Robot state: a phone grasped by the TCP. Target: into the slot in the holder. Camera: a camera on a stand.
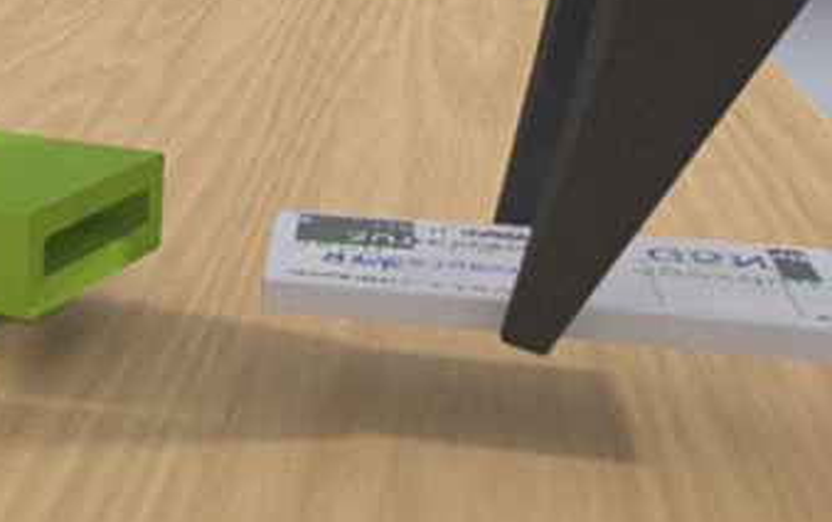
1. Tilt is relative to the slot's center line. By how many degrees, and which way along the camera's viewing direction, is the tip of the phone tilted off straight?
17° toward the camera
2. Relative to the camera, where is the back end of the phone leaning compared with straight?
Away from the camera
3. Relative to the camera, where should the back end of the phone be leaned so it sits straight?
Toward the camera
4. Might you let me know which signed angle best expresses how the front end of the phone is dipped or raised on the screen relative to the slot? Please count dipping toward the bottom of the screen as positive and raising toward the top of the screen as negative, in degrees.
+5°
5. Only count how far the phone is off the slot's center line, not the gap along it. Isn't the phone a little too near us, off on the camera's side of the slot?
No
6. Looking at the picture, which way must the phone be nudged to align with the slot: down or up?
Down
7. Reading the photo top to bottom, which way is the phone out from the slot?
Toward the top
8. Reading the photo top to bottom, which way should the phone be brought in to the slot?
Toward the bottom
